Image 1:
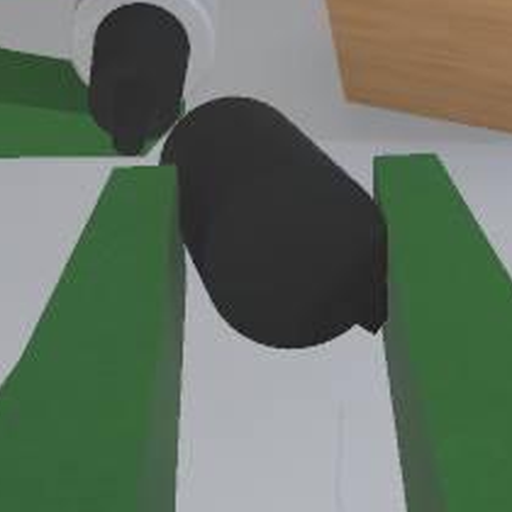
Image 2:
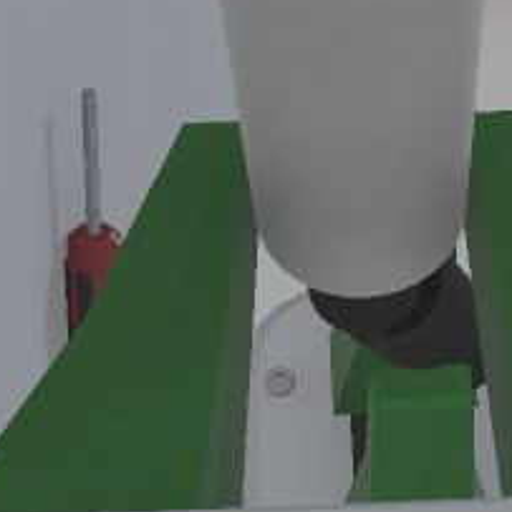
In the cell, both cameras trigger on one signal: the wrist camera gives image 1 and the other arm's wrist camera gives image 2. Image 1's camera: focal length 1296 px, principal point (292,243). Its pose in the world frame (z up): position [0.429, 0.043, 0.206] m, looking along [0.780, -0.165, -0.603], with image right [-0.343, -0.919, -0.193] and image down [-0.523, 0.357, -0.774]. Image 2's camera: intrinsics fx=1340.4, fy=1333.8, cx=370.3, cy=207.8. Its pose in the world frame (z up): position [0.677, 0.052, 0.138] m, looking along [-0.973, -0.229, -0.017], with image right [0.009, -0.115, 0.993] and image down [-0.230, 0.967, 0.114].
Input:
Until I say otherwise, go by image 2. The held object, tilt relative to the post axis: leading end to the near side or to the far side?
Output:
Near side
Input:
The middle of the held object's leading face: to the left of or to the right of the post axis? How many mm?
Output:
Right, 2.6 mm
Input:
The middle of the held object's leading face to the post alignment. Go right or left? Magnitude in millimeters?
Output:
Left, 2.6 mm
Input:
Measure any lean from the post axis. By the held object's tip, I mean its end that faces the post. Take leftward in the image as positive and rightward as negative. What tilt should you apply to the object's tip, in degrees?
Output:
-16°
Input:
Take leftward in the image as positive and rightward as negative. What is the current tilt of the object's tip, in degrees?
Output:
16°
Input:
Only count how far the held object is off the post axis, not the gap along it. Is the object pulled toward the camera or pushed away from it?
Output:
pushed
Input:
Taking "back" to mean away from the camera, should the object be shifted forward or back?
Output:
forward
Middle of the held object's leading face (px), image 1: (232,170)
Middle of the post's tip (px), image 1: (128,142)
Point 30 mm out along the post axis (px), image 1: (103,316)
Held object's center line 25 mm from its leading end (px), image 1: (286,243)
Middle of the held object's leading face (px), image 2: (389,283)
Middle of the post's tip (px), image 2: (365,328)
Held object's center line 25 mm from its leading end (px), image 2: (443,334)
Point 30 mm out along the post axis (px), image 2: (369,440)
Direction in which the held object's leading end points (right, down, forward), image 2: [-0.29, -0.31, -0.90]
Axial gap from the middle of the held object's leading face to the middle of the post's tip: 11.7 mm
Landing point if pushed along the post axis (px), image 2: (389,229)
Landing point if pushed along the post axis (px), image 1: (233,111)
